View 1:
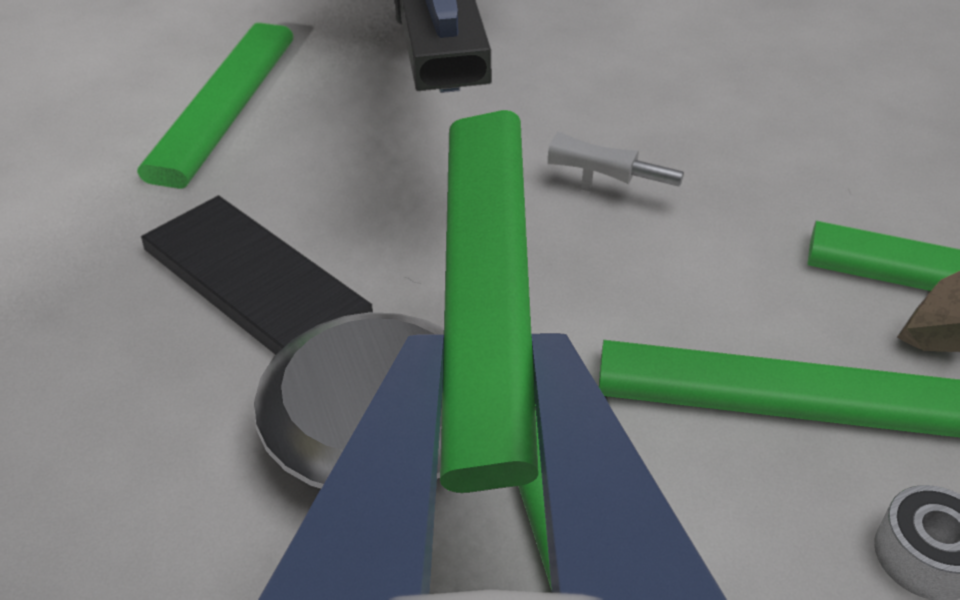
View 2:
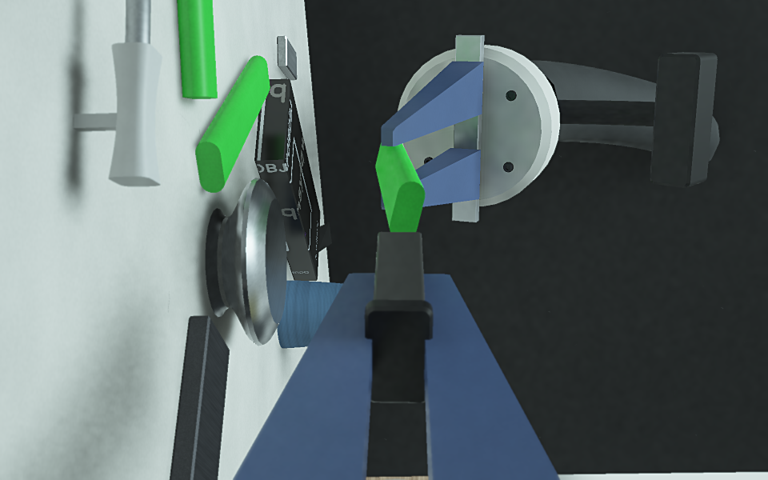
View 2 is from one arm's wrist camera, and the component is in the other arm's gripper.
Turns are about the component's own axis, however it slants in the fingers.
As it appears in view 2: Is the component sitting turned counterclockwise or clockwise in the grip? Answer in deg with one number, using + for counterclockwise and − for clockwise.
-14

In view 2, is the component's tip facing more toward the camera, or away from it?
toward
